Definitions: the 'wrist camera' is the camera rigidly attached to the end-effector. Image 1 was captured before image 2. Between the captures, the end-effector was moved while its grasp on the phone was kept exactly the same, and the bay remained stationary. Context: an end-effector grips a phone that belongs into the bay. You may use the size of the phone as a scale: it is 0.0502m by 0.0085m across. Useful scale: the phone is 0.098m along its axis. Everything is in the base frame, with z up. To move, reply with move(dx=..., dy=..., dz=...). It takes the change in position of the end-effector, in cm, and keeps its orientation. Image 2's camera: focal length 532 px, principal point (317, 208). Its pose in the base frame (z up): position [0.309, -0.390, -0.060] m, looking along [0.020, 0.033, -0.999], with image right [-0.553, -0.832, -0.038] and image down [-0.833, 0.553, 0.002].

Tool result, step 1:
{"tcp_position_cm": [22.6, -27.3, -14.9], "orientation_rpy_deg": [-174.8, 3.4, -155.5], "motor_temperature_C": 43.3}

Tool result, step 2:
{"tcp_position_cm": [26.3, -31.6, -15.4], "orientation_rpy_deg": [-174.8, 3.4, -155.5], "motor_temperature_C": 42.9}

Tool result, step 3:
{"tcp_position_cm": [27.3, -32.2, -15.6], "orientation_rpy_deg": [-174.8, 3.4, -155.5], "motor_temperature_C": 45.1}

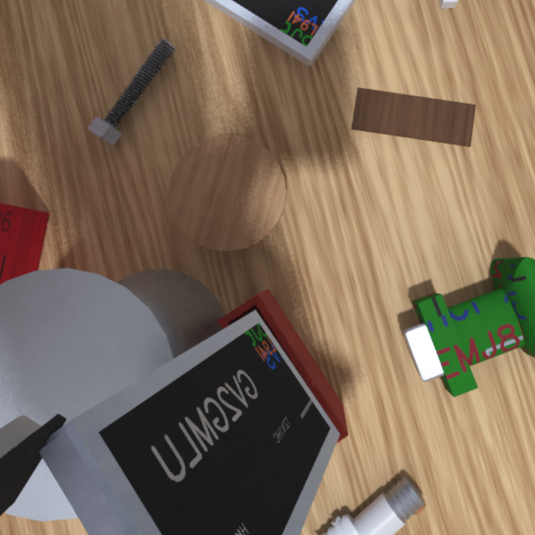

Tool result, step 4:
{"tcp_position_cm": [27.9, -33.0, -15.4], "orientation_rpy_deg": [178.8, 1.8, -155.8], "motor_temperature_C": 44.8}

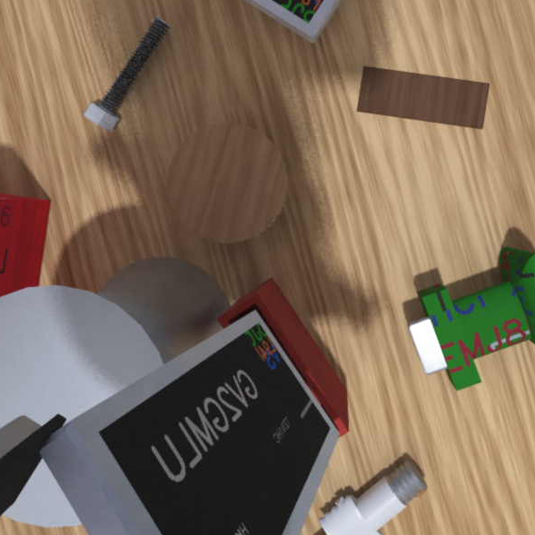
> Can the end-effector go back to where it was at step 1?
move(dx=-5.3, dy=5.7, dz=0.5)
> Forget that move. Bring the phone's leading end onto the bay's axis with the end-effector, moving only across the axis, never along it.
move(dx=0.0, dy=0.3, dz=0.0)
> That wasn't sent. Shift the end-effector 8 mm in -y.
move(dx=0.0, dy=-0.8, dz=0.0)
